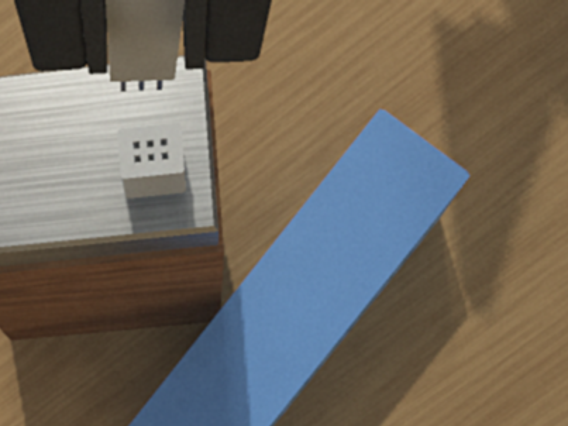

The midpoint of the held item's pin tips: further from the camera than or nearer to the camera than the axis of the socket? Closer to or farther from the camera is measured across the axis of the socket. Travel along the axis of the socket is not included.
Nearer

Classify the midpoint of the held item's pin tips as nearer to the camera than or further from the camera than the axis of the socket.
Nearer

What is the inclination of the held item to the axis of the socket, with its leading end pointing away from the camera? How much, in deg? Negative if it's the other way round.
7

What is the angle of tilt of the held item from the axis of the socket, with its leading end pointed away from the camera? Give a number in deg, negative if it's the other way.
7

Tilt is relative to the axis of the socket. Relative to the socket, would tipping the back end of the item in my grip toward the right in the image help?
No

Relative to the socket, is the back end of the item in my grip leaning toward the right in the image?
Yes
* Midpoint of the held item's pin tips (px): (140, 78)
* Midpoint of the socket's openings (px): (150, 150)
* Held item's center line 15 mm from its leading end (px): (142, 26)
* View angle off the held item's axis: 22 degrees
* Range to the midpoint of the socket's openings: 17.8 cm
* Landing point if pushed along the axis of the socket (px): (156, 192)
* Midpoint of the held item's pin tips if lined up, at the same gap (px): (133, 23)
